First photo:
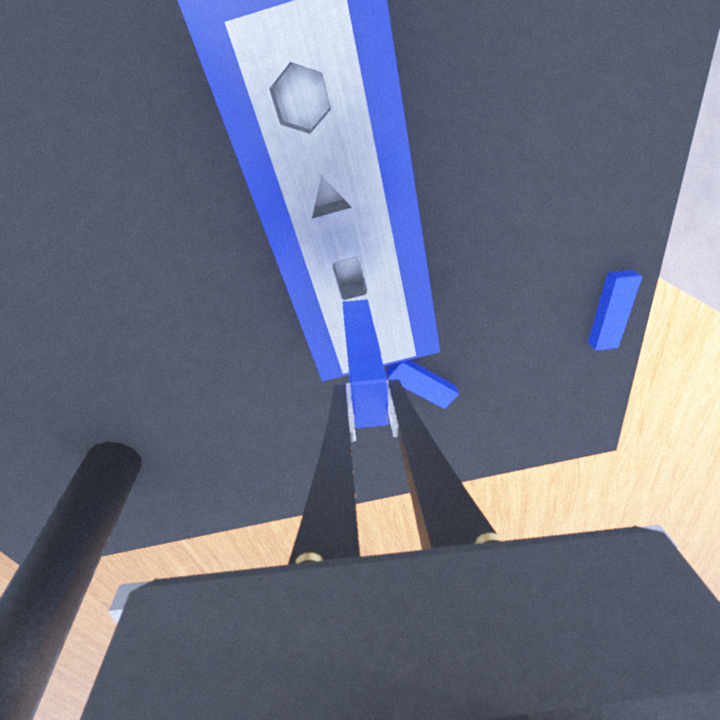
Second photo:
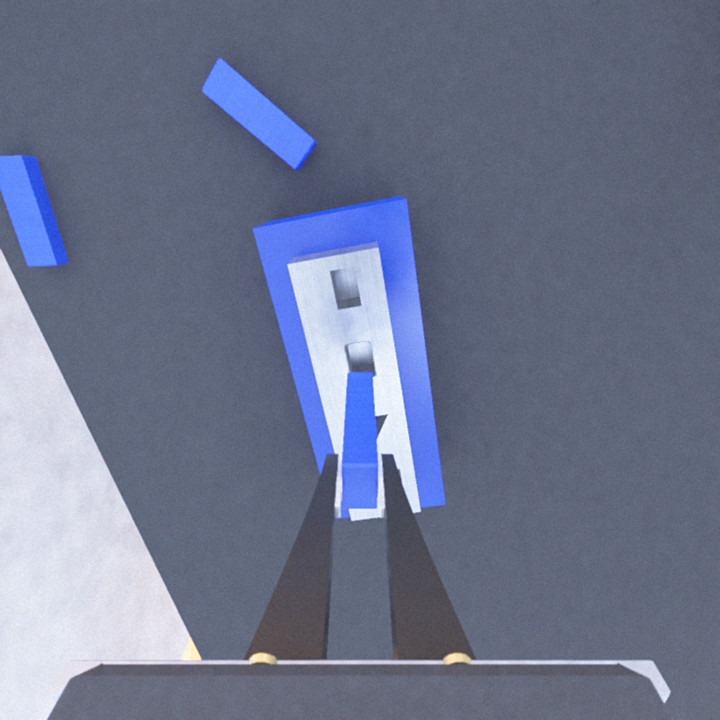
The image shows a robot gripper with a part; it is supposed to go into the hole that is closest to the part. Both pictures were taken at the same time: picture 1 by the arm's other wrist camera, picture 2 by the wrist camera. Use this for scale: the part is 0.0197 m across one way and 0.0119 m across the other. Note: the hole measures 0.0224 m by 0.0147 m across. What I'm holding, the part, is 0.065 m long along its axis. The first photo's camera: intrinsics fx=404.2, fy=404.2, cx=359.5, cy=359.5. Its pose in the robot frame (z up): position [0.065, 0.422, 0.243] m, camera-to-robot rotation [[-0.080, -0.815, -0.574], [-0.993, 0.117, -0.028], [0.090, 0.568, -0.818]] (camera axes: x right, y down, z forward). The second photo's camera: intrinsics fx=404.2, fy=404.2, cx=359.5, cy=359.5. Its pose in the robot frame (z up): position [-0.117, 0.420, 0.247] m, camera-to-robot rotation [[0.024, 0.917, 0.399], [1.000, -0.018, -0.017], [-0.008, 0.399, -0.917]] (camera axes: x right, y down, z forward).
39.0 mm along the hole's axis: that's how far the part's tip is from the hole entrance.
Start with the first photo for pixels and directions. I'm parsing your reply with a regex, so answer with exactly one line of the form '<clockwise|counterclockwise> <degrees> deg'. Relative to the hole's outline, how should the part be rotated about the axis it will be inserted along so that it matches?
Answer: counterclockwise 10 deg
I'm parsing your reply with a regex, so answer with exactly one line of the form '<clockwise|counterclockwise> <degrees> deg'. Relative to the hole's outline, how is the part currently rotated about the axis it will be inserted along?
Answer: clockwise 10 deg
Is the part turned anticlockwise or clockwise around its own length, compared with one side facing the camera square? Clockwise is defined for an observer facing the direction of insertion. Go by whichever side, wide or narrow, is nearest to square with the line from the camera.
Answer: clockwise
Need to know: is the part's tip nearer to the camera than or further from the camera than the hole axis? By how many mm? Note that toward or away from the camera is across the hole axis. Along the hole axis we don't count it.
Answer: further, 2.5 mm
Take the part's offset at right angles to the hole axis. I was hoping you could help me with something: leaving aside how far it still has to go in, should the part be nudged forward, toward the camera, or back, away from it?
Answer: forward
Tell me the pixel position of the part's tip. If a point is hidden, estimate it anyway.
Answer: (356, 318)
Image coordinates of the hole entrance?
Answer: (350, 280)
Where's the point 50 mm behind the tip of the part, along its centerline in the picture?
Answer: (366, 380)
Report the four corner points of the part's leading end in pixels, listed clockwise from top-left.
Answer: (343, 301), (366, 299), (368, 334), (346, 336)
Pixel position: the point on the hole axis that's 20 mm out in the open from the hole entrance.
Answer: (353, 296)
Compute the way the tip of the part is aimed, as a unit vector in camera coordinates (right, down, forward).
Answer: [-0.08, -0.54, 0.84]
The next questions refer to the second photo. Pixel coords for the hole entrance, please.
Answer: (360, 361)
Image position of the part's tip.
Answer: (359, 390)
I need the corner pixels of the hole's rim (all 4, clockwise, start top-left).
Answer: (343, 345), (369, 341), (376, 377), (351, 381)
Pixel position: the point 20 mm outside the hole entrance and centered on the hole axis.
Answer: (360, 377)
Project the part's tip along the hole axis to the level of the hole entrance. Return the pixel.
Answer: (360, 357)
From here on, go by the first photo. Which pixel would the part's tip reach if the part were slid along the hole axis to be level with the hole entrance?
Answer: (350, 284)
